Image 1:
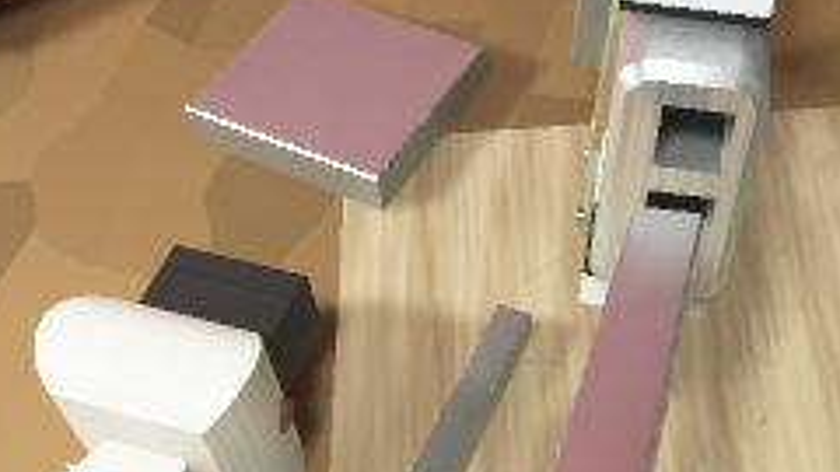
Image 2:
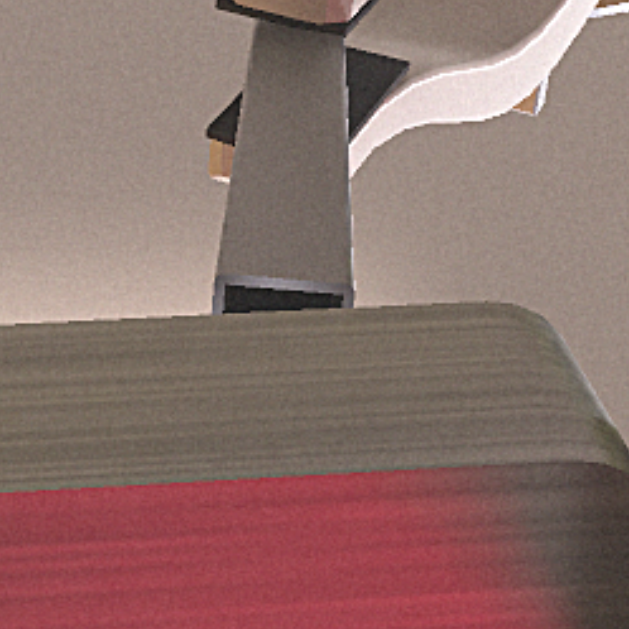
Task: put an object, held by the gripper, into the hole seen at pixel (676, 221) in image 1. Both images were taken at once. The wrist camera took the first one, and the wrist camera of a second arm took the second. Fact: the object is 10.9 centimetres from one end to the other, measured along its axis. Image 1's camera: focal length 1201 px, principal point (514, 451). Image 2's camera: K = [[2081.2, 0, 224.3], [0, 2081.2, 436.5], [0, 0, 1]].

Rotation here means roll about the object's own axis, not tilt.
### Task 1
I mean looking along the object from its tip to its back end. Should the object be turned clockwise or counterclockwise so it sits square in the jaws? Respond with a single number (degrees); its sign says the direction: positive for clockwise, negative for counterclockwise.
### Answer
1
